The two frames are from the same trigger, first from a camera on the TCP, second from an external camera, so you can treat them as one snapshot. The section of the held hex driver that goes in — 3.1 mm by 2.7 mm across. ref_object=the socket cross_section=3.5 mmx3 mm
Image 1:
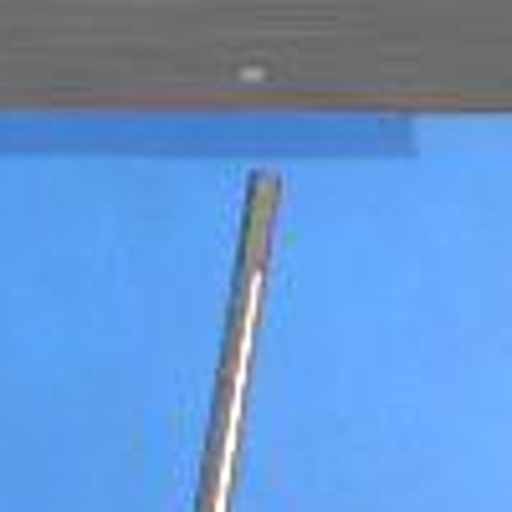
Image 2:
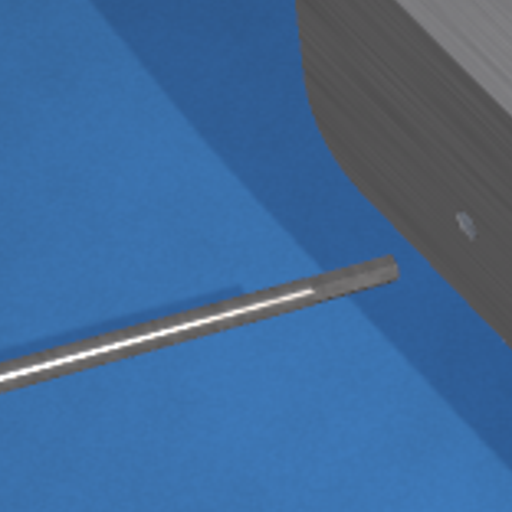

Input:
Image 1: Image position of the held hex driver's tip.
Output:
[265, 174]
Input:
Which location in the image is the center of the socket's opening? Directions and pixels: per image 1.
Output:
[256, 74]
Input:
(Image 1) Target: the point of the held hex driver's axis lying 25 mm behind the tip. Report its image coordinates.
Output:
[222, 442]
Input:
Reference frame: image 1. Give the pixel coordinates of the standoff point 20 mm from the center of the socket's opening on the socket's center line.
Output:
[264, 283]
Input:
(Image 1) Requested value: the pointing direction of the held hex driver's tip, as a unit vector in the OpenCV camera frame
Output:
[0.21, -0.90, 0.38]
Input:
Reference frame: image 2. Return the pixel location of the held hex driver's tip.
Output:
[394, 267]
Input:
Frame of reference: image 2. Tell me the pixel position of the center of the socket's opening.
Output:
[466, 224]
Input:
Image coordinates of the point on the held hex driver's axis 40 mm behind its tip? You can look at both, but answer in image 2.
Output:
[42, 366]
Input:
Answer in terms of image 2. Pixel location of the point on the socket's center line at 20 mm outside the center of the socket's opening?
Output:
[314, 310]
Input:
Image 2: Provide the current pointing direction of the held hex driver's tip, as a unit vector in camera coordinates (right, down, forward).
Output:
[0.91, -0.30, 0.29]
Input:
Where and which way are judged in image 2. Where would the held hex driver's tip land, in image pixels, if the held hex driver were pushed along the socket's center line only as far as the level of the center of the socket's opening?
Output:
[469, 226]
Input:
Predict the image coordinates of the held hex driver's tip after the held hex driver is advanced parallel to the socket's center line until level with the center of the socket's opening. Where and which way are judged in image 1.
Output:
[261, 73]
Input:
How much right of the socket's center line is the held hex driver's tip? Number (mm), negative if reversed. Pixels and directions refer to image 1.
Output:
1
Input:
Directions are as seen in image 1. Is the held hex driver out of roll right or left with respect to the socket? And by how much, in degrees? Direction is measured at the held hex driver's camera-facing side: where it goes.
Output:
Unclear from this view: probably between 17 deg left and 20 deg right. A closer look or another angle would help.
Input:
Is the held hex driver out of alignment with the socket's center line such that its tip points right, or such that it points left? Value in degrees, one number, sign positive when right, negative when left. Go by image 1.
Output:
11
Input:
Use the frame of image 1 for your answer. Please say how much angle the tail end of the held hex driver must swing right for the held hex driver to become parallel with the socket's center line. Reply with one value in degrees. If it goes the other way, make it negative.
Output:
11
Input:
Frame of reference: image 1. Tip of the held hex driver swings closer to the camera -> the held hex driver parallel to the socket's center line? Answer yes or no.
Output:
Yes
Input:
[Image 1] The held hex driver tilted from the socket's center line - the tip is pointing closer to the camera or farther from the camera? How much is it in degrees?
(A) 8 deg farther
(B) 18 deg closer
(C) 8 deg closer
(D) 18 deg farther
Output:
A
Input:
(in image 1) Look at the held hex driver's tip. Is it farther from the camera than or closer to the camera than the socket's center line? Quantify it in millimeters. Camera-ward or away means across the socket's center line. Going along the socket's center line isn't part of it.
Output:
0 mm
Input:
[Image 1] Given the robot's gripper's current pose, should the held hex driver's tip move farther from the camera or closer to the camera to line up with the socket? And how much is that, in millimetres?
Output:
0 mm
